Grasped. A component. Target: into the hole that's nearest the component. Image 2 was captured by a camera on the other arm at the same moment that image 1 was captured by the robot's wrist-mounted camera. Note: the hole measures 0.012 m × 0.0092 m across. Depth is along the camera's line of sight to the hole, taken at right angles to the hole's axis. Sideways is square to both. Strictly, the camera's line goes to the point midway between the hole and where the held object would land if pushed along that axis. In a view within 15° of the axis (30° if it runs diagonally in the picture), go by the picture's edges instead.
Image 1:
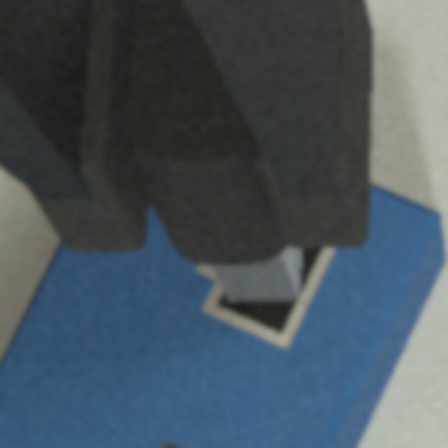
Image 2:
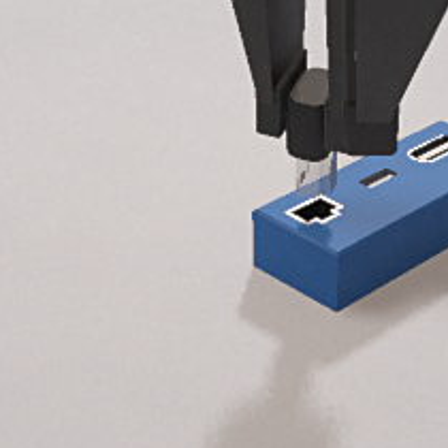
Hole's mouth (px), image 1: (275, 265)
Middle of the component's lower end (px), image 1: (267, 244)
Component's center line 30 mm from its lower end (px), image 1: (199, 82)
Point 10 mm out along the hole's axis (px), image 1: (262, 237)
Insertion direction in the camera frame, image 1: [-0.05, 0.14, 0.99]
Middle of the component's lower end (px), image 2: (314, 185)
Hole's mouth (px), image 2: (314, 209)
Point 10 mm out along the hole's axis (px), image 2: (314, 177)
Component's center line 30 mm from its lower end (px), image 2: (315, 93)
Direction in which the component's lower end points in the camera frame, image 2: [-0.03, 0.70, 0.71]
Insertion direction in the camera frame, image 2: [-0.03, 0.82, 0.58]
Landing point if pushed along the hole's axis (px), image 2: (313, 209)
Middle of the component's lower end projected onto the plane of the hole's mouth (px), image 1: (276, 264)

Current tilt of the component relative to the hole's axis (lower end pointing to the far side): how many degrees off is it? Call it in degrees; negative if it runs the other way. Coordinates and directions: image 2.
10

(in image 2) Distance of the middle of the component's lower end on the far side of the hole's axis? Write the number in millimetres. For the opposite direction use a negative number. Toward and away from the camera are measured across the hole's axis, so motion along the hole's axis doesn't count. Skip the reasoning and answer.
0.0

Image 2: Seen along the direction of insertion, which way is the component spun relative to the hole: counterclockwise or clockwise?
It's spun counterclockwise.

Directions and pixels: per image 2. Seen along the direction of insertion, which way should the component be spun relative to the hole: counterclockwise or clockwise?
It should be spun clockwise.
